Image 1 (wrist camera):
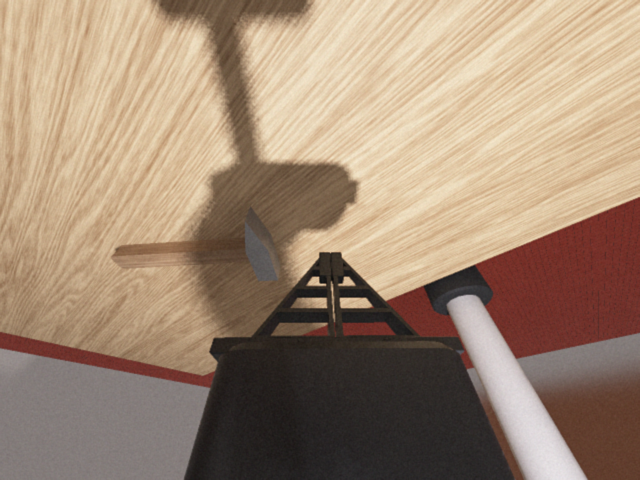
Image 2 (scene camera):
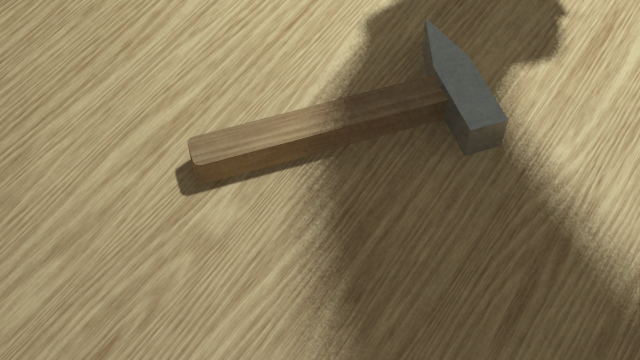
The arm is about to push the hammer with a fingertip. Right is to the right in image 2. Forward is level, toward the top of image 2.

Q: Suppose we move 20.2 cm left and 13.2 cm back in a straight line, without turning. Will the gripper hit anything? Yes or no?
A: No
